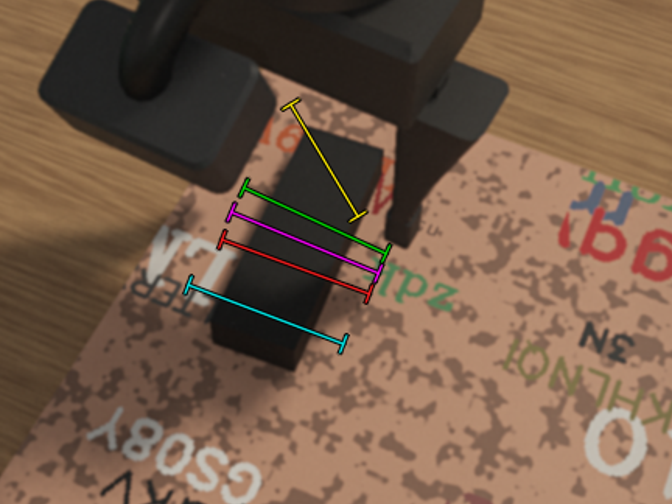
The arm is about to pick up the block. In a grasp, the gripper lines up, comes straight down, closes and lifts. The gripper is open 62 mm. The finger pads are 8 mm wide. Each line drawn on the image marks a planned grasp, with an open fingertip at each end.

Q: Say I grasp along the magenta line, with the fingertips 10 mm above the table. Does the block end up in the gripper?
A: Yes
